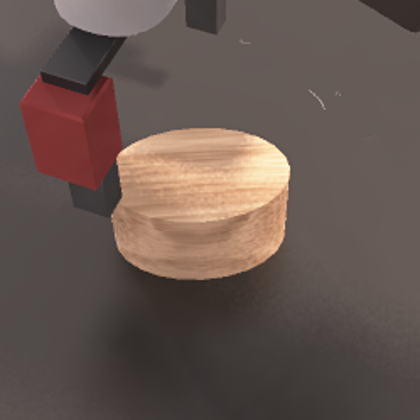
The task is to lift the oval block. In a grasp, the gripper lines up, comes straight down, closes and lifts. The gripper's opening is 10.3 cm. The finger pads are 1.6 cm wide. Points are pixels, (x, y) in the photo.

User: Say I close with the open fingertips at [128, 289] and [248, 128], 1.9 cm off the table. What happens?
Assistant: It's held firmly, and lifts cleanly.
